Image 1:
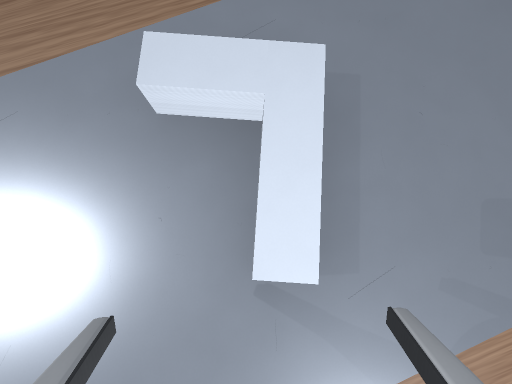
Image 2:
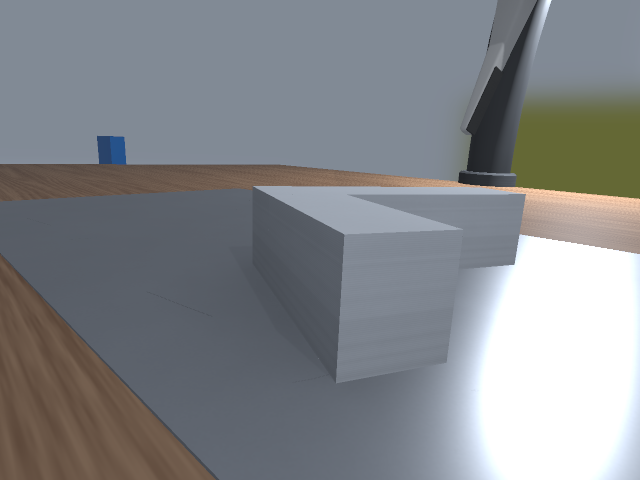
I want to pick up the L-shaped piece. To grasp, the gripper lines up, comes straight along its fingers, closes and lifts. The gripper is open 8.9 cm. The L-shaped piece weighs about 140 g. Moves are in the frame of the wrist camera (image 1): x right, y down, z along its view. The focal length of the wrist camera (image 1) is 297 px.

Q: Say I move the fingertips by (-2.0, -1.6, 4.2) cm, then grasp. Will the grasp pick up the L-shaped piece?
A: No
